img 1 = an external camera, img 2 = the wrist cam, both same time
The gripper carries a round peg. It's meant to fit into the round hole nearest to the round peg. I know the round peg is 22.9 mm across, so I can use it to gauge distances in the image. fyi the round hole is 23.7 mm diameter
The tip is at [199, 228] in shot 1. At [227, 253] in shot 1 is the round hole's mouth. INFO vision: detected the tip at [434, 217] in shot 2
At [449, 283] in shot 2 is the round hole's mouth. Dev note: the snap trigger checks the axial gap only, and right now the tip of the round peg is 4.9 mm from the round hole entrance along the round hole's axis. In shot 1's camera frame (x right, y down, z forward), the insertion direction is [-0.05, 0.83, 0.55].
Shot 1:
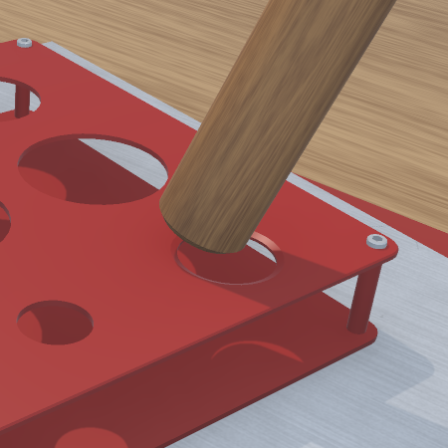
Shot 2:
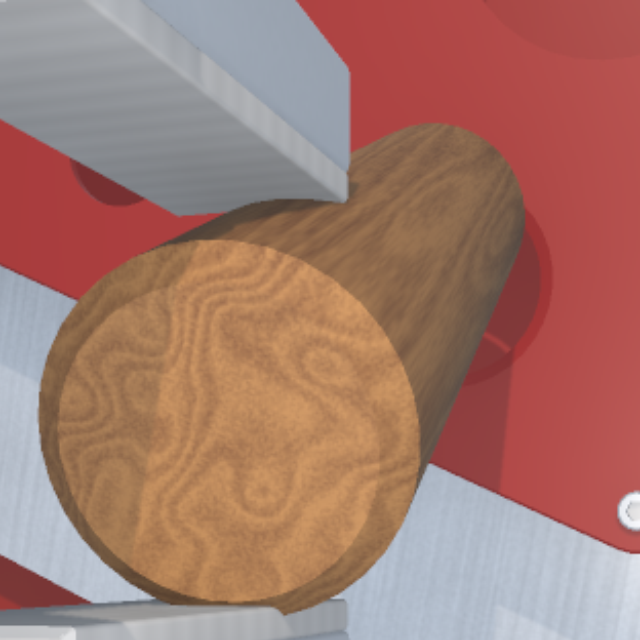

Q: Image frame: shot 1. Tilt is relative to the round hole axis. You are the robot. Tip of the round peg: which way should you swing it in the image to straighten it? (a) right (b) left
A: a
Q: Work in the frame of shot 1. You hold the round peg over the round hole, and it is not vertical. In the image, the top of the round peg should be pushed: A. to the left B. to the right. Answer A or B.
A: A
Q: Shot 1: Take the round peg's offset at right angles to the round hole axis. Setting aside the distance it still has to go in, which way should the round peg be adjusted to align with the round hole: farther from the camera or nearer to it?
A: Nearer
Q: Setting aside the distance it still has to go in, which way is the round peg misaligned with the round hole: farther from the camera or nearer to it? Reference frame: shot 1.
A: Farther
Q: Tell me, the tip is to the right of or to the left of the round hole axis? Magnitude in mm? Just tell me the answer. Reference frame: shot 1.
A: 7.4 mm left
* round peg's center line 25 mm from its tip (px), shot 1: [249, 142]
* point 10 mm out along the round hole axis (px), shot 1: [232, 217]
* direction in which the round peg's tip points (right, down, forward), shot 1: [-0.38, 0.74, 0.55]
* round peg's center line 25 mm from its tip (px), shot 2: [407, 246]
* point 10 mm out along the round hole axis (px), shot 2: [428, 271]
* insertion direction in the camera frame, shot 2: [0.30, -0.04, 0.95]
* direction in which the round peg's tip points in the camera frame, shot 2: [0.16, -0.35, 0.92]
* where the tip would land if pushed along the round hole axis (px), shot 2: [444, 224]
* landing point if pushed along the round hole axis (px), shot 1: [196, 245]
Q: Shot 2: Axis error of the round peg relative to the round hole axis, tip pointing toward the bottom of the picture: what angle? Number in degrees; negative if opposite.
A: -18
